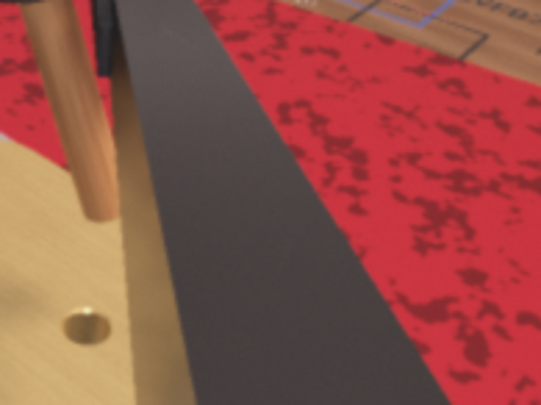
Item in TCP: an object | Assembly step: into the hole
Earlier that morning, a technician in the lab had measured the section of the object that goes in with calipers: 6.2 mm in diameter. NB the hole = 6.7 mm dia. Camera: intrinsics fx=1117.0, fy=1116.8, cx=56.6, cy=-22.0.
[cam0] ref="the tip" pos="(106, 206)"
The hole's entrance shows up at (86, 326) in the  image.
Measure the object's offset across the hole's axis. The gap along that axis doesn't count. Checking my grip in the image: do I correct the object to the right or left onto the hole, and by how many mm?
Left, 1.7 mm
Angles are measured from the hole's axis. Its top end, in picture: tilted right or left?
left
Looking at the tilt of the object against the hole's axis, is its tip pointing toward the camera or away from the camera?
away
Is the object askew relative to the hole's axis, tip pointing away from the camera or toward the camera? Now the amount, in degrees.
away, 4 deg
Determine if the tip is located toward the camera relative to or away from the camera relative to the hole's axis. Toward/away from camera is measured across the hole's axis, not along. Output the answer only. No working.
toward
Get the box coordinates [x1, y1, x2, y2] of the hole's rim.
[62, 310, 110, 344]
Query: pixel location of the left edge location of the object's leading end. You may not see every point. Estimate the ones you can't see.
(82, 209)
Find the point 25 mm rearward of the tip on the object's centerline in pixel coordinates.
(58, 43)
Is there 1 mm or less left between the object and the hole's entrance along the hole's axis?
no
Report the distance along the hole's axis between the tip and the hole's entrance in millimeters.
21.8 mm
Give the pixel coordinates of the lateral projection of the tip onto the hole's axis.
(93, 196)
